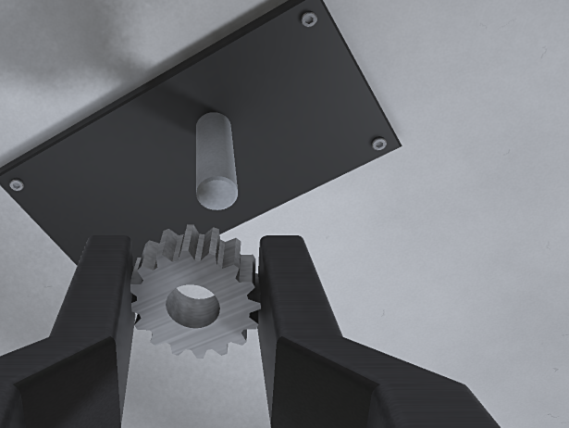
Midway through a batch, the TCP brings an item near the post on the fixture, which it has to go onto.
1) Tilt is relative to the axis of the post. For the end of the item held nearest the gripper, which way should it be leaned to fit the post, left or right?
right
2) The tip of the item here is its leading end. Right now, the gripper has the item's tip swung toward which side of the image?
Right
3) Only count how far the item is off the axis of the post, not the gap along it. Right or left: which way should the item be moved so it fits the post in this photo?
right
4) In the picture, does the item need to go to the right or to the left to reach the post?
It needs to go to the right.
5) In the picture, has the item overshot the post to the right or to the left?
It has overshot to the left.
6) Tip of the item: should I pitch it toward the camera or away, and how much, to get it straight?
Toward, 6°
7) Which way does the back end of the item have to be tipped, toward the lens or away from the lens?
Away from the lens
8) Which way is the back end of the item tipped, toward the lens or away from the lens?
Toward the lens
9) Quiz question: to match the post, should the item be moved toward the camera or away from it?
Toward it
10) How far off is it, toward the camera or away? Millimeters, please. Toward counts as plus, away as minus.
-2 mm
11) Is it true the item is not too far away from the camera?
No
